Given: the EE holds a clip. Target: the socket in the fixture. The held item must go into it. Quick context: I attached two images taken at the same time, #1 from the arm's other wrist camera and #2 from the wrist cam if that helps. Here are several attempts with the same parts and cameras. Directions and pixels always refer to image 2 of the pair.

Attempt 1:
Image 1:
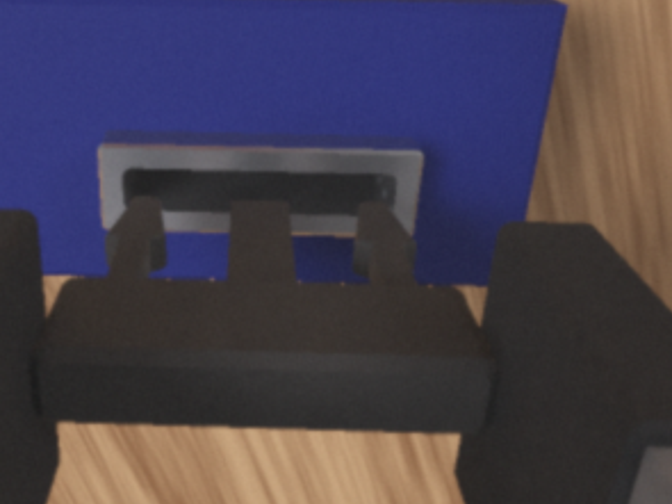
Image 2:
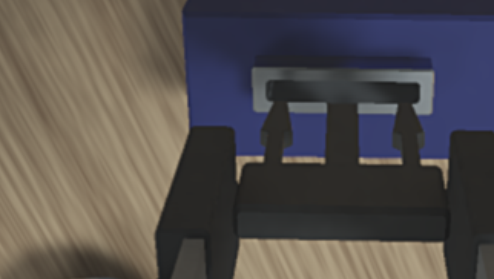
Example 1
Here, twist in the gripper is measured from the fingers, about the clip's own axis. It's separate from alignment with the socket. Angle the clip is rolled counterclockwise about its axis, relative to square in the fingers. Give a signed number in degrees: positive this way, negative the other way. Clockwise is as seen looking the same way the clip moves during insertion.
0

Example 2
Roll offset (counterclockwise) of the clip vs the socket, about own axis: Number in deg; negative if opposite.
0
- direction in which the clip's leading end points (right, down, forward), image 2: [0.02, -0.35, 0.94]

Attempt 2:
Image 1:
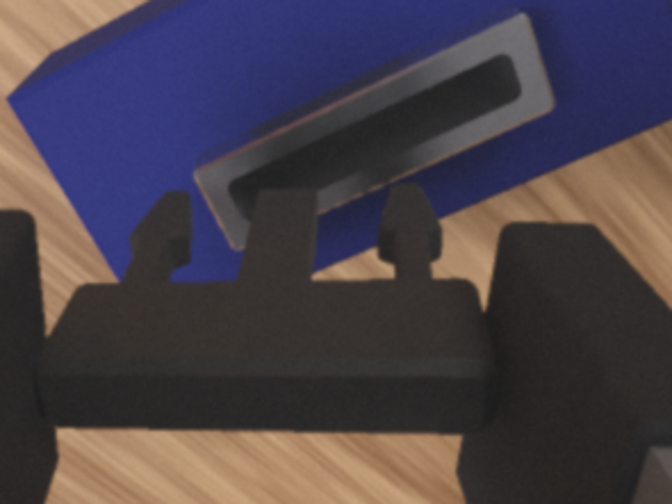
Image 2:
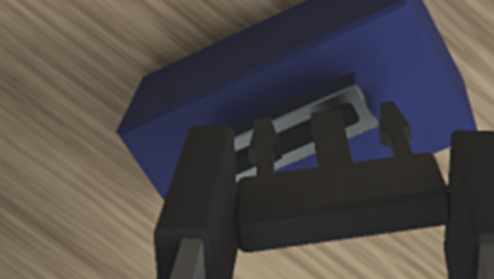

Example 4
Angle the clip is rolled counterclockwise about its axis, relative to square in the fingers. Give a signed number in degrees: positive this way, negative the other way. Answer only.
6

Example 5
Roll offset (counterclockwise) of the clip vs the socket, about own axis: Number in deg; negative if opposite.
-22
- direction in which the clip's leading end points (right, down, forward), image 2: [-0.09, -0.30, 0.95]

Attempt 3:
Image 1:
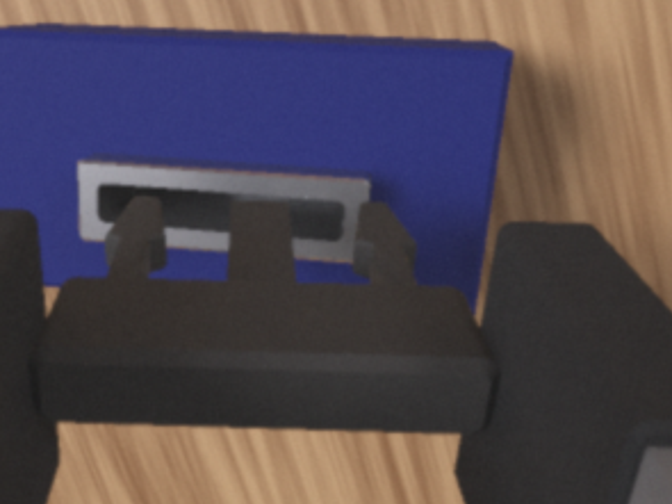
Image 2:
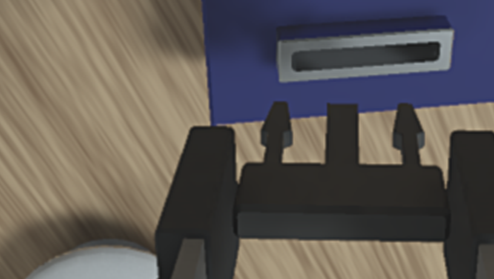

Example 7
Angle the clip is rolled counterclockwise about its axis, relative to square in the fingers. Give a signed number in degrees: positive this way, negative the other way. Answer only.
0

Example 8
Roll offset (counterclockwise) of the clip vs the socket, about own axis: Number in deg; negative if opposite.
0
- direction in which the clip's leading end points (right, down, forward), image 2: [0.02, -0.35, 0.94]

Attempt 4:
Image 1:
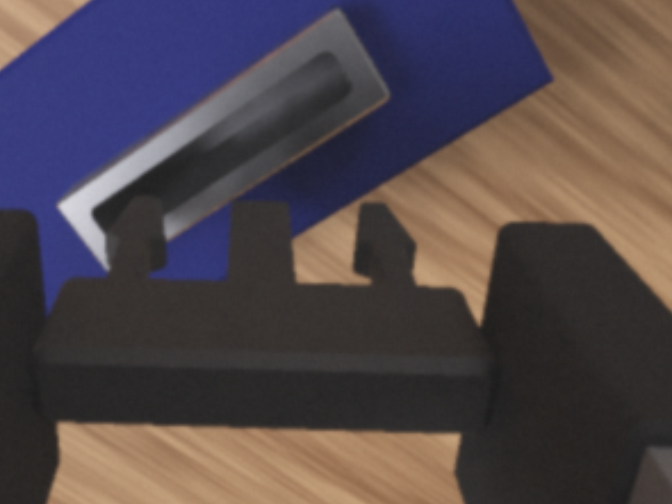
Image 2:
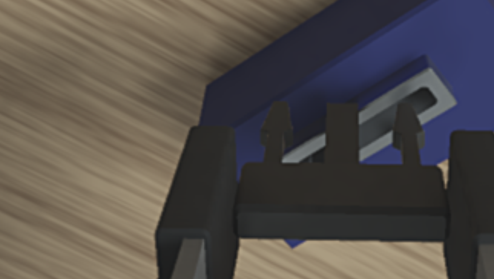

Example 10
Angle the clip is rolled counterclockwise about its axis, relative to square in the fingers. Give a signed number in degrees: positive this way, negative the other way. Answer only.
0

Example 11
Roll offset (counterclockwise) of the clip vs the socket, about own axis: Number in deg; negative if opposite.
-36
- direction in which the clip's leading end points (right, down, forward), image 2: [0.02, -0.35, 0.94]

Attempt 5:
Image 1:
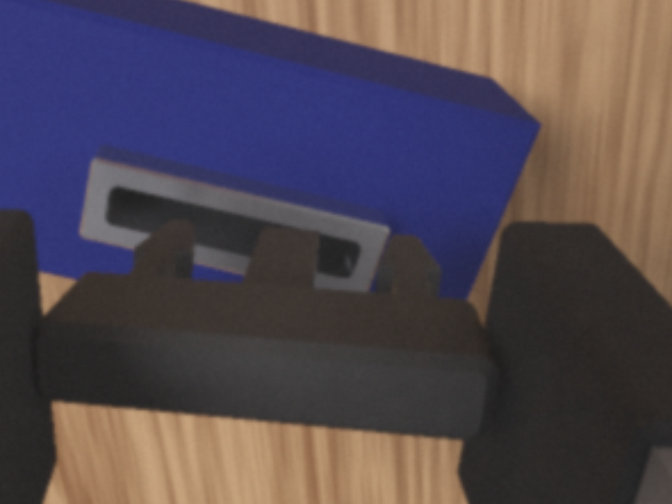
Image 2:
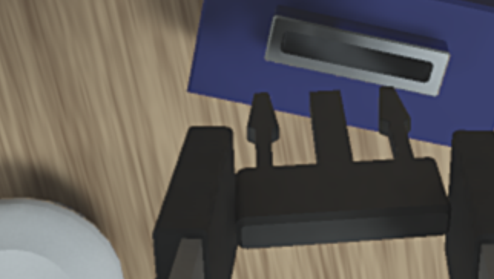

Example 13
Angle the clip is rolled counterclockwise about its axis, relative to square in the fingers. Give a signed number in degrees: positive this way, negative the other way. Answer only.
0

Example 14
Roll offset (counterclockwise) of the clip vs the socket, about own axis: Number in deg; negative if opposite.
12
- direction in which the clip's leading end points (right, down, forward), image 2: [-0.10, -0.46, 0.88]
